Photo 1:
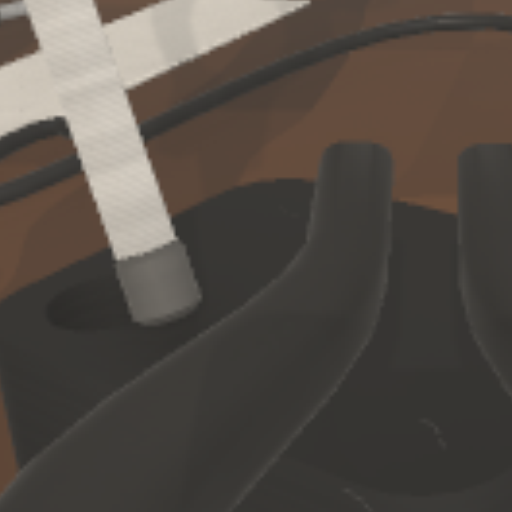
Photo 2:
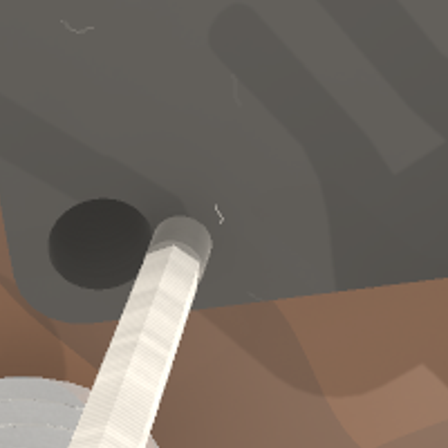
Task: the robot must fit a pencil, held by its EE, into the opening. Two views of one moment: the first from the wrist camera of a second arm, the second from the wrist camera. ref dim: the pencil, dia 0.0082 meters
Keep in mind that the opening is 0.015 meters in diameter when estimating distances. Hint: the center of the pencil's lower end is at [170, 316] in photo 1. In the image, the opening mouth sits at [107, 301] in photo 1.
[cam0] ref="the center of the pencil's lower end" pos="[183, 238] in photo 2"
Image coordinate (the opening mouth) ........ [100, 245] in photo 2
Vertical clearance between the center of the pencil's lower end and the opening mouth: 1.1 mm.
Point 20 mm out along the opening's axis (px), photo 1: [80, 149]
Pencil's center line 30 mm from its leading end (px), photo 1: [84, 71]
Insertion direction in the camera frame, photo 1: [0.07, 0.93, 0.37]
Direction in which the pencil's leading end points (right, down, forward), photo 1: [0.30, 0.94, 0.14]
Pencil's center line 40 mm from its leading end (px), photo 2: [116, 421]
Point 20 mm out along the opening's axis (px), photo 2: [112, 328]
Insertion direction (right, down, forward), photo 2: [-0.03, -0.61, 0.79]
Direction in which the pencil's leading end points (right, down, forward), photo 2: [0.28, -0.60, 0.75]
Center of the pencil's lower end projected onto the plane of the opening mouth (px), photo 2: [182, 234]
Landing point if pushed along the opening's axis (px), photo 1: [171, 324]
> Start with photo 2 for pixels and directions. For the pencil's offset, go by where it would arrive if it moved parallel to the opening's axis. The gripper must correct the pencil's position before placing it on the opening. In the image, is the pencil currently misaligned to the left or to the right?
To the right
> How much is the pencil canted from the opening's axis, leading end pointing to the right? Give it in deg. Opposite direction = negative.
18
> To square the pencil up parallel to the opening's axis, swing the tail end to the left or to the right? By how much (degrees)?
Right, 18 degrees
